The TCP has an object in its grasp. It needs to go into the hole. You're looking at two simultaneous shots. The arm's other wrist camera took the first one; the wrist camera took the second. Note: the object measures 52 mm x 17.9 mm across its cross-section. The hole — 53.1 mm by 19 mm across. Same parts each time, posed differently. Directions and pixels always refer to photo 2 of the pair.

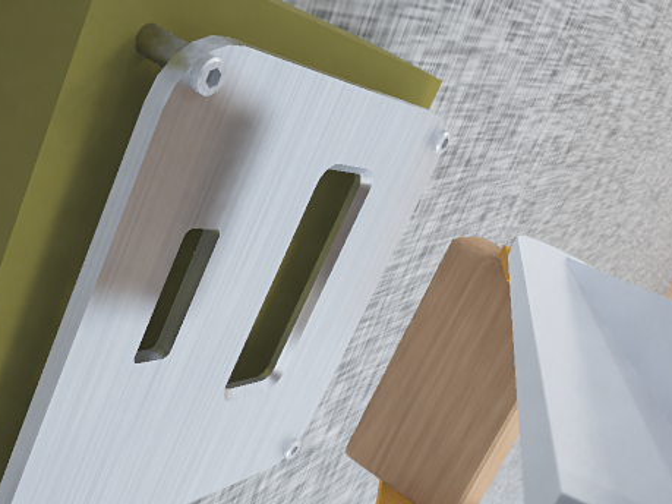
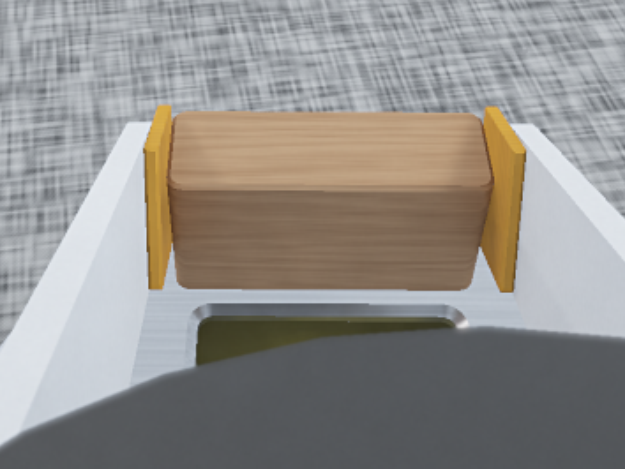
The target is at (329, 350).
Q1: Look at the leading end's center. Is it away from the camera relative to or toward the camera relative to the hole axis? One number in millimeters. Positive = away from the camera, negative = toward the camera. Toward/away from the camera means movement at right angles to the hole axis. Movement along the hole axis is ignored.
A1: +1
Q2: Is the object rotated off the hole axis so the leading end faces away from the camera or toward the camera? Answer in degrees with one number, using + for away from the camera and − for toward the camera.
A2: +1
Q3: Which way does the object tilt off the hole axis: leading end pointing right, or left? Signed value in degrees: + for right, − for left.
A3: 0
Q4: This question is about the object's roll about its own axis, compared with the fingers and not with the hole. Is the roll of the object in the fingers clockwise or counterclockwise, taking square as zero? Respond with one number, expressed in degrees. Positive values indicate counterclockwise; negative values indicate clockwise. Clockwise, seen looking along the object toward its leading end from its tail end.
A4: 0
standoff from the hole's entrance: 29 mm

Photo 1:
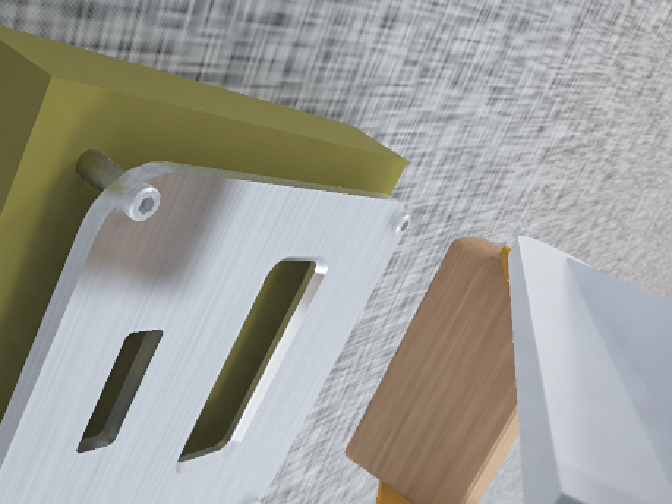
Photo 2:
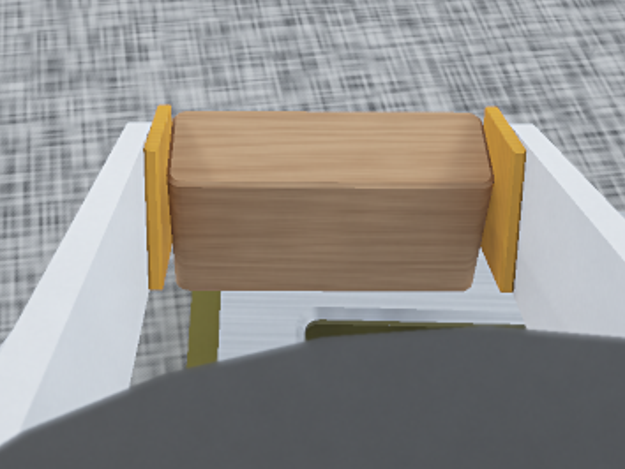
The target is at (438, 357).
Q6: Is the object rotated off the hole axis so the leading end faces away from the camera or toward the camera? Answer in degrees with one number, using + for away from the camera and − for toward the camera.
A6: -2
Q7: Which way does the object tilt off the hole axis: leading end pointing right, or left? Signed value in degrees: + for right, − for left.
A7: +2
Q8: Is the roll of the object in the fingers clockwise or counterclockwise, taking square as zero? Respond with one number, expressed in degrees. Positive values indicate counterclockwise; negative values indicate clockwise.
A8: 0
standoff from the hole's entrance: 30 mm
